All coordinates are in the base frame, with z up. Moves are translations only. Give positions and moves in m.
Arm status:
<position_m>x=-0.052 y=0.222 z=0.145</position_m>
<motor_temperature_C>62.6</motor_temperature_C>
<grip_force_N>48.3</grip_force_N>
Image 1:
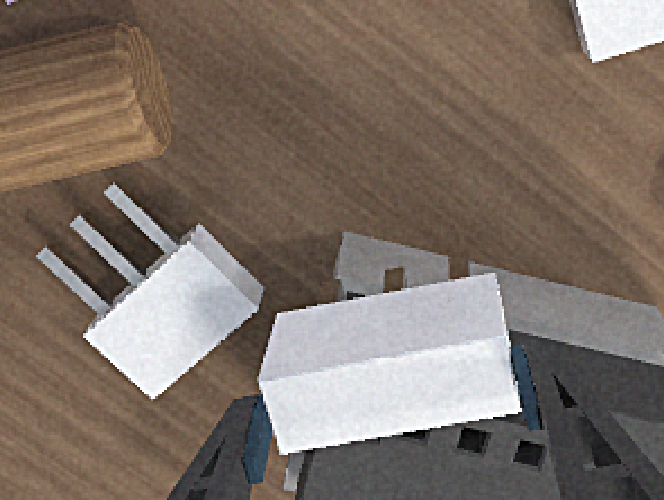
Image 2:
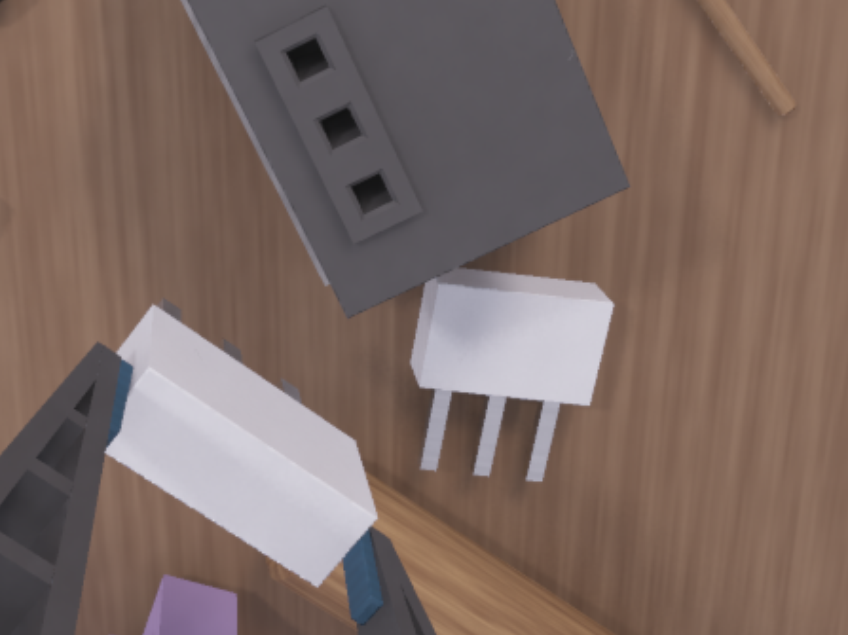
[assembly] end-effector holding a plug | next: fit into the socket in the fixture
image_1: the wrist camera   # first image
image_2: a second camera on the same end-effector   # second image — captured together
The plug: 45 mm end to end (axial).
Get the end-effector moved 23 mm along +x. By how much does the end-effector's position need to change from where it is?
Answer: x=0.023 y=0.000 z=0.000
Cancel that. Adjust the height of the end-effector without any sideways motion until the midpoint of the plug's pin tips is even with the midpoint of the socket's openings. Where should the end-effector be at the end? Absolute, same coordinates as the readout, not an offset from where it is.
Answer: x=-0.052 y=0.222 z=0.141
